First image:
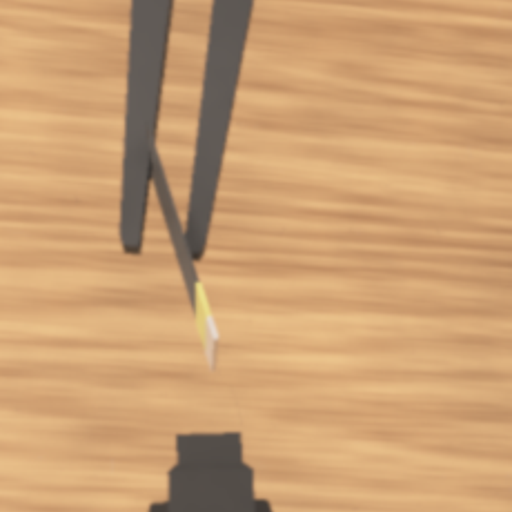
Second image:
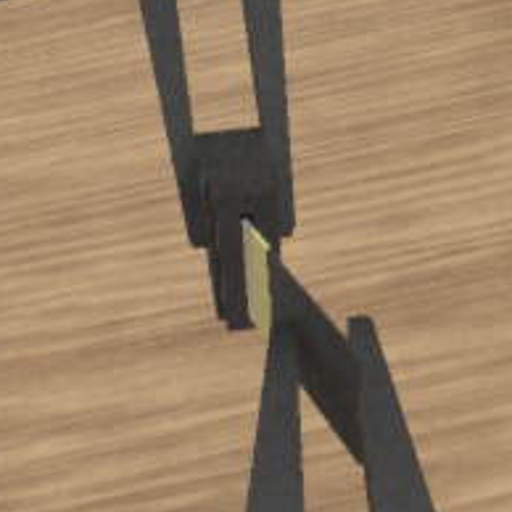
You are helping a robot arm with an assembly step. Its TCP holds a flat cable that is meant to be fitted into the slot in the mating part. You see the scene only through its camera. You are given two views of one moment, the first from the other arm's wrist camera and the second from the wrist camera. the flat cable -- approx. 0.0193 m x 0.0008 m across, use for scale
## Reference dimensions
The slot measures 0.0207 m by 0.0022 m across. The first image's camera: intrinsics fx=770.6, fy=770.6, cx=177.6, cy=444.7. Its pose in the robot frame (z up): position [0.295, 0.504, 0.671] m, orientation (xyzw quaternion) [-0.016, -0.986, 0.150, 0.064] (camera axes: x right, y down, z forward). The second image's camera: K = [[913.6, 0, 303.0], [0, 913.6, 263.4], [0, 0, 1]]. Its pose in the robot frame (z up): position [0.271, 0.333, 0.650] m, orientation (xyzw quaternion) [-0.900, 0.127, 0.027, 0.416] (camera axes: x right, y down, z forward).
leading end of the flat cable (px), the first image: (214, 356)
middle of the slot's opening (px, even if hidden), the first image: (207, 445)
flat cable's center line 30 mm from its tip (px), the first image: (166, 202)
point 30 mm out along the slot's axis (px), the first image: (201, 286)
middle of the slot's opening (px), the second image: (250, 264)
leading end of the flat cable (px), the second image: (247, 269)
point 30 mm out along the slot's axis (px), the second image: (274, 358)
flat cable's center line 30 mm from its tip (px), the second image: (327, 370)
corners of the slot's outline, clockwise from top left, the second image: (239, 215), (252, 214), (259, 309), (248, 311)
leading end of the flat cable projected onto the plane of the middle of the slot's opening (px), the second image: (237, 229)
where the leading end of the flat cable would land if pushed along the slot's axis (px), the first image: (218, 438)
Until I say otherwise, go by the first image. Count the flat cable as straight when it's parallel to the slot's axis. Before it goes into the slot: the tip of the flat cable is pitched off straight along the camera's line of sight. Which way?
Toward the lens
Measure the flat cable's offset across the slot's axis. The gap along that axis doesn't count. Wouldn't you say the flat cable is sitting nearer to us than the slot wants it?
Yes
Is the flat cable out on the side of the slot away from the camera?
No
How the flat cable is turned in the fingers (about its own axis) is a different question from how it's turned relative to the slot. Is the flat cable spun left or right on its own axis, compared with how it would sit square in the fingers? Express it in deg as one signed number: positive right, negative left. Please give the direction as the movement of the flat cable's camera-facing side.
-1
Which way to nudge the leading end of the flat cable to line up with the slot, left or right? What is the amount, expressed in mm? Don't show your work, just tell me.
left, 2.0 mm
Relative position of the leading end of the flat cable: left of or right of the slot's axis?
right
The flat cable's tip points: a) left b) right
b
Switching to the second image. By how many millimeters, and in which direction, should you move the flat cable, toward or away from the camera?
7.9 mm away from the camera
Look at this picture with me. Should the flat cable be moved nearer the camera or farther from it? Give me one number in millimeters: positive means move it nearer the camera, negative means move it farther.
-7.9 mm
